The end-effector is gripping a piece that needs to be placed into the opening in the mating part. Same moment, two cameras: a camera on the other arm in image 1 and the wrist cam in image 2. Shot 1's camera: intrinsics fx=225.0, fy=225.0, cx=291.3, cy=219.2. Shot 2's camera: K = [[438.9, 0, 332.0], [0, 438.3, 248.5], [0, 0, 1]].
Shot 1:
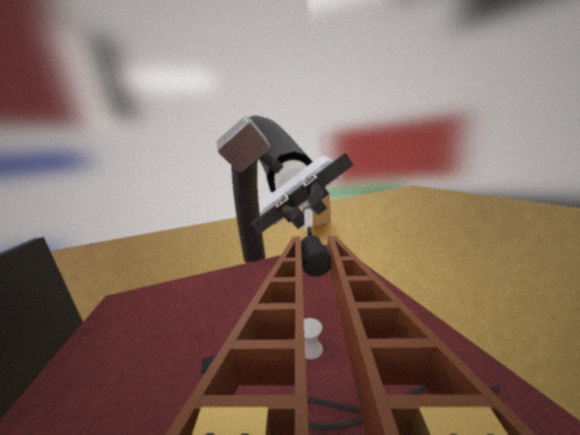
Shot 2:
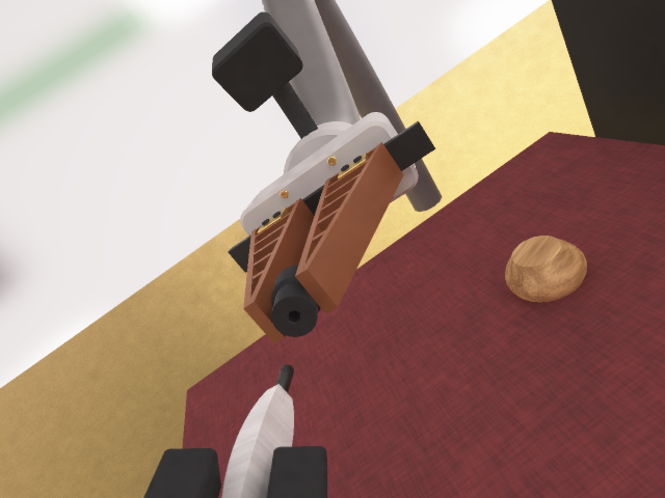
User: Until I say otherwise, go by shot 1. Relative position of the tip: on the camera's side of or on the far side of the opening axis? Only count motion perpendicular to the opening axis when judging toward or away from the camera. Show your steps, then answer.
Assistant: Shot 1: tip at (309, 234), opening at (310, 245)
Shot 2: tip at (287, 369), opening at (294, 317)
Let g be the gap along the axis, d the offset away from shot 1's camera, and s the offset to the right in shot 1
s ≈ 2.0 mm
In shot 1 it looks 7.6 mm out along the axis: 0.53 g - 0.85 d + 0.01 s = 7.6
In shot 2 it looks 14.7 mm out along the axis: 0.49 g + 0.77 d + 0.4 s = 14.7
Solving: g = 21.4 mm, d = 4.4 mm
Answer: far side
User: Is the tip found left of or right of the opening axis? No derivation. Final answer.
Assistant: right
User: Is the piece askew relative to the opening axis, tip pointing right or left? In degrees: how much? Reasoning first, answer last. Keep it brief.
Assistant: Tip at (309, 234)
50 mm back along its center line: (307, 209)
If it were straight, that would be at (300, 210)
The difference has a component of 6.9 px right
At about 1.03 px/mm, that's 6.9 / 1.03 = 6.7 mm
Its rear end leans asin(6.7 / 50) = 8° that way, so its tip points left
Answer: left, 8°
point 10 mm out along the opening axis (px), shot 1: (308, 237)
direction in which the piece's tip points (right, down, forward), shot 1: [-0.04, 0.42, -0.91]
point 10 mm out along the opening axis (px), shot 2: (291, 333)
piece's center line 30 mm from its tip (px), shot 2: (259, 459)
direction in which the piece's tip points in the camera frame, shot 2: [0.11, -0.40, 0.91]
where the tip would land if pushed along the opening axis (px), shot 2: (293, 330)
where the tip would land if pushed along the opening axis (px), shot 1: (315, 249)
